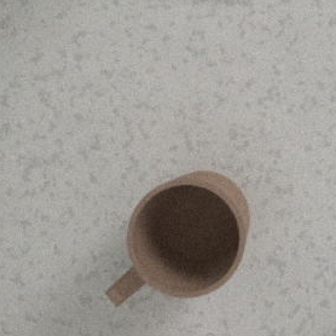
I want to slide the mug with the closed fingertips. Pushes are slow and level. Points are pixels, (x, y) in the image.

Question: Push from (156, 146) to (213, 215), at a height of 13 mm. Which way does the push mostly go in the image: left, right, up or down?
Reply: down

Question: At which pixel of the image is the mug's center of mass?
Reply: (189, 231)

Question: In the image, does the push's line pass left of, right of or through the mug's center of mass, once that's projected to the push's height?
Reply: Right of it

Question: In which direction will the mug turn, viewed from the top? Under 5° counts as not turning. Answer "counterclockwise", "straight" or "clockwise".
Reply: clockwise
